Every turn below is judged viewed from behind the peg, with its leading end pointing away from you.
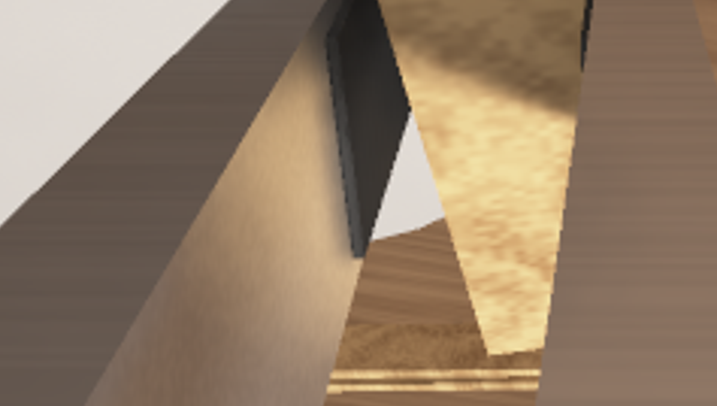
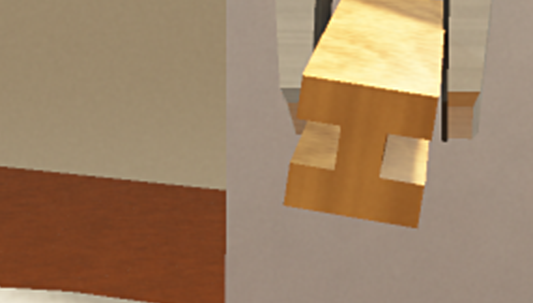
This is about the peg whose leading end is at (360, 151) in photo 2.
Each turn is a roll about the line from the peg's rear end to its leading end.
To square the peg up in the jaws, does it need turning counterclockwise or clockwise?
Clockwise

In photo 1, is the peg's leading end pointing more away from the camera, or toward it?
Away
